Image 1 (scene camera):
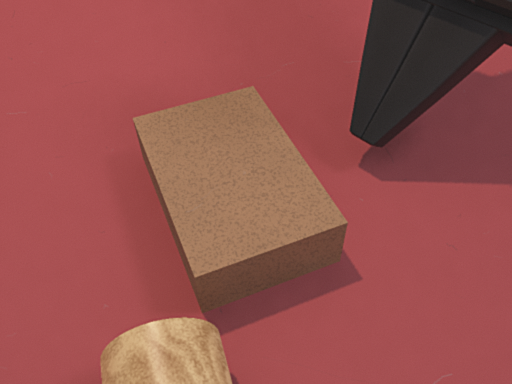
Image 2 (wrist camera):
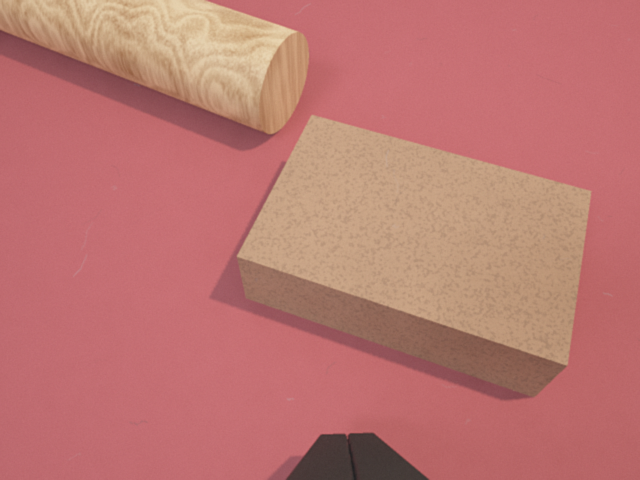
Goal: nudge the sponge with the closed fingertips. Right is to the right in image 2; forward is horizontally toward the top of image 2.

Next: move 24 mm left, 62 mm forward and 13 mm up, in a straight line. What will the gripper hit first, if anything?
The sponge

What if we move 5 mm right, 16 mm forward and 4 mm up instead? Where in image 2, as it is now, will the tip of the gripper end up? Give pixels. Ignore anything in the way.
(364, 393)

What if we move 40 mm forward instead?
(343, 320)

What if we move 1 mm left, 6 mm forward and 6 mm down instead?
(342, 436)

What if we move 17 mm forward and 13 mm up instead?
(348, 376)
